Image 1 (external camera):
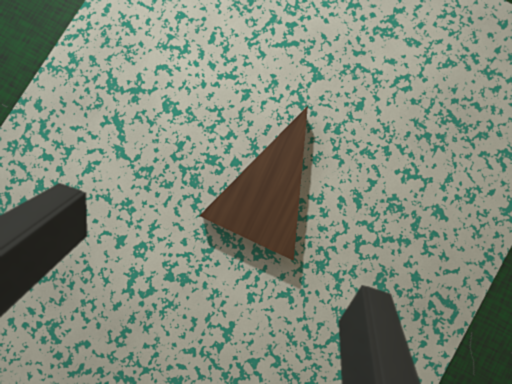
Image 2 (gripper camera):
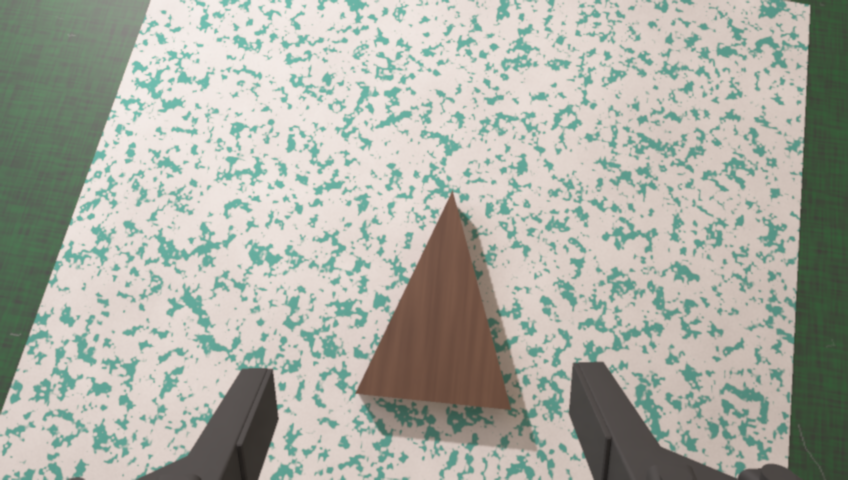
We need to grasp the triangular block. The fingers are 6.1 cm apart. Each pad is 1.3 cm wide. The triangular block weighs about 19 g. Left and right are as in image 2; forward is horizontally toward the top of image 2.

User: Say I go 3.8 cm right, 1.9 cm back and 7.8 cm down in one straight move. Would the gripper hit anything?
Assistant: No
